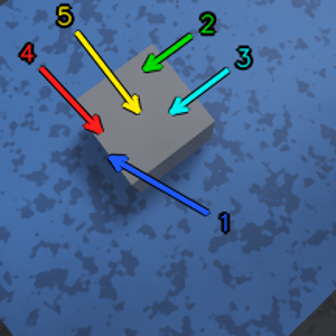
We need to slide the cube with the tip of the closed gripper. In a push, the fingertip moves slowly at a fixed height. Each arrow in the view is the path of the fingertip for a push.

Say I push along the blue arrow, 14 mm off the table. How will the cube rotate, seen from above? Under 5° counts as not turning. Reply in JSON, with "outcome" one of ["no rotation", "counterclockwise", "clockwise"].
{"outcome": "clockwise"}
